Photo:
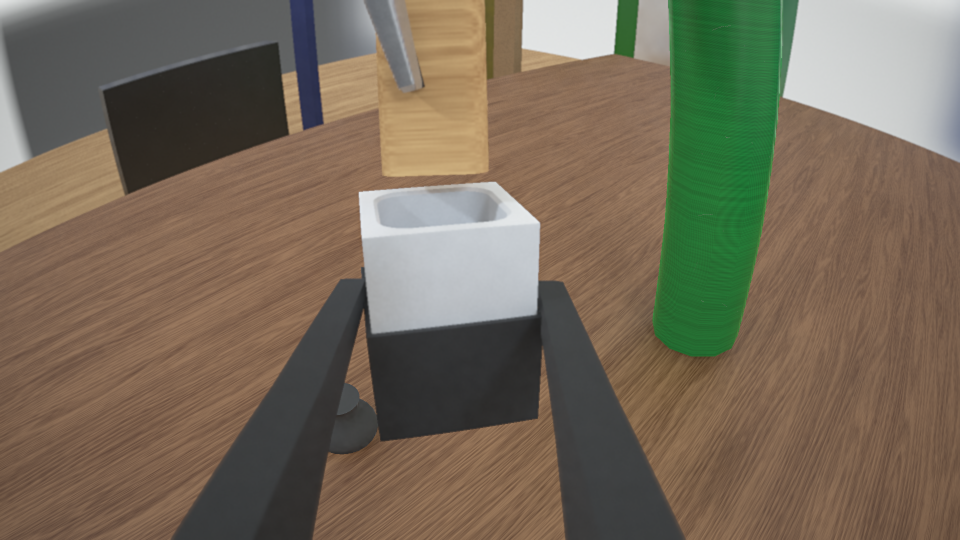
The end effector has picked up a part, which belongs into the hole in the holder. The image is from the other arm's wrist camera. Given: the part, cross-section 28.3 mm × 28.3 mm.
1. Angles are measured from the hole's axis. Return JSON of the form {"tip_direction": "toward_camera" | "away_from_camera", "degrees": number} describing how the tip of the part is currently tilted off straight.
{"tip_direction": "toward_camera", "degrees": 4.9}

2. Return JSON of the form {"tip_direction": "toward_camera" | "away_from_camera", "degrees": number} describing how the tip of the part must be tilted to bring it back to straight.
{"tip_direction": "away_from_camera", "degrees": 4.9}

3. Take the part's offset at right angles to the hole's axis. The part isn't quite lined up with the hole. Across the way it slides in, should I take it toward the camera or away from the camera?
toward

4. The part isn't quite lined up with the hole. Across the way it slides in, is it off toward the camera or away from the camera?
away
